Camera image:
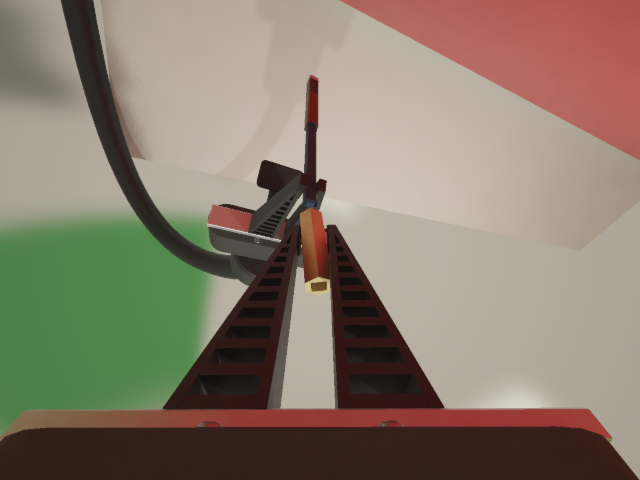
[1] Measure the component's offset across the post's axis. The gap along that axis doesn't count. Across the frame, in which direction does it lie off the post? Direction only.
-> right
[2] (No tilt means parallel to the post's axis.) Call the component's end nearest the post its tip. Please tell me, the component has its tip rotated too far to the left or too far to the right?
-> Too far to the left.
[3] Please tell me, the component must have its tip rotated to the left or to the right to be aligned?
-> To the right.
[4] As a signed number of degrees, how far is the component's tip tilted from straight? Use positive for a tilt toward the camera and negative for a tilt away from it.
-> -10°
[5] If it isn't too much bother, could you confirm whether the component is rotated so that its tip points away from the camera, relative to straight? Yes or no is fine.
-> Yes
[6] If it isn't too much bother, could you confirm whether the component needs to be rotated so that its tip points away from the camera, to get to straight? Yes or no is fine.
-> No
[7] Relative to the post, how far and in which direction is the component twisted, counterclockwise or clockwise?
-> It's twisted 26° counterclockwise.
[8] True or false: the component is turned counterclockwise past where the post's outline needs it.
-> True
